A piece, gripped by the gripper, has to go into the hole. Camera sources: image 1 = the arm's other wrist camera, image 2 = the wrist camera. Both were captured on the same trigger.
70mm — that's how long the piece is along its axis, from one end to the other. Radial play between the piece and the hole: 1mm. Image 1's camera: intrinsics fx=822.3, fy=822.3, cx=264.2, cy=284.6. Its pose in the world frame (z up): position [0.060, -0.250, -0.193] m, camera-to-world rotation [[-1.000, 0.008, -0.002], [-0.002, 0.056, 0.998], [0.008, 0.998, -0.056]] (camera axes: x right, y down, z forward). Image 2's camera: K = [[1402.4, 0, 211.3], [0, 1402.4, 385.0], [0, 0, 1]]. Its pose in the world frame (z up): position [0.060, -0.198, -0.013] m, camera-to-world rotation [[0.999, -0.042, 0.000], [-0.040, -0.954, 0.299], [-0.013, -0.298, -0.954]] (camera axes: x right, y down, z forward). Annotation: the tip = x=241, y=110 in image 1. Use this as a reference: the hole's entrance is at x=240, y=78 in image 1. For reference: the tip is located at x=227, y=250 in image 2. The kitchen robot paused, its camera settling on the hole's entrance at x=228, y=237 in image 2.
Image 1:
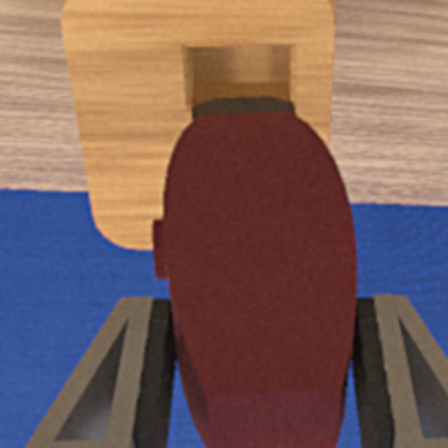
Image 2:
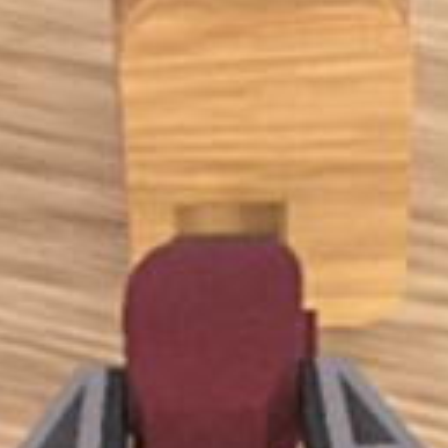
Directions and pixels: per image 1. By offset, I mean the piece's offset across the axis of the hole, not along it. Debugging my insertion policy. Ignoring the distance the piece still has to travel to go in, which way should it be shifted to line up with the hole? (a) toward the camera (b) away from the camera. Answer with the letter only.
a
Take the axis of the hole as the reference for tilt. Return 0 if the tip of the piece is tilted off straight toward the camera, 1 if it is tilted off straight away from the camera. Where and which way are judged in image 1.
0
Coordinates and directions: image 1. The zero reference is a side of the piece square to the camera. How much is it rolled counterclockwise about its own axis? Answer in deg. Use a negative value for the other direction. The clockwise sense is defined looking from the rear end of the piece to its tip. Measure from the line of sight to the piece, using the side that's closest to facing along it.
-4
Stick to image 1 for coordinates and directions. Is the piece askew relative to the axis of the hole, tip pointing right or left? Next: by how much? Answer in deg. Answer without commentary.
Left, 4°
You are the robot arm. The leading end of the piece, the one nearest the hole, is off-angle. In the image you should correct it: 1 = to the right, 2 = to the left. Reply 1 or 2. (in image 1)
1
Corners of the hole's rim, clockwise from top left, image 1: x=186, y=48, x=292, y=47, x=291, y=107, x=190, y=108
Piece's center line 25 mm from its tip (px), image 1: x=250, y=195
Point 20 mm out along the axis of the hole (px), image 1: x=238, y=132
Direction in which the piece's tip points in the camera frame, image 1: [-0.08, -0.68, 0.73]
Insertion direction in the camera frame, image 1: [-0.01, -0.64, 0.77]
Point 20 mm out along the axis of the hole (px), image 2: x=232, y=286
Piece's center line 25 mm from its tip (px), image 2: x=221, y=308
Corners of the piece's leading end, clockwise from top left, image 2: x=198, y=235, x=255, y=234, x=256, y=265, x=200, y=265
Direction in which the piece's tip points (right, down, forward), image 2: [0.05, -0.44, 0.89]
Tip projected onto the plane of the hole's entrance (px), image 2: x=226, y=228
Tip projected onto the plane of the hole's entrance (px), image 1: x=242, y=86
